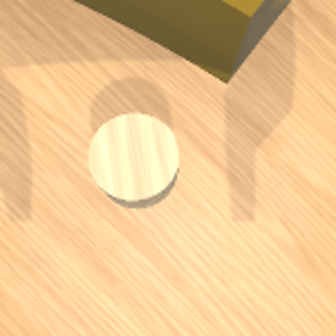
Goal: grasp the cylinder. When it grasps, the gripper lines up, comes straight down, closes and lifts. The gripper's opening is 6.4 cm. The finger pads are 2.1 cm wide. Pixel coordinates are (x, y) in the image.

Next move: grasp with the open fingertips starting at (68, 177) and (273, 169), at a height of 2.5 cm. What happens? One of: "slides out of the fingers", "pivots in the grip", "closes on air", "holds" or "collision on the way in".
closes on air
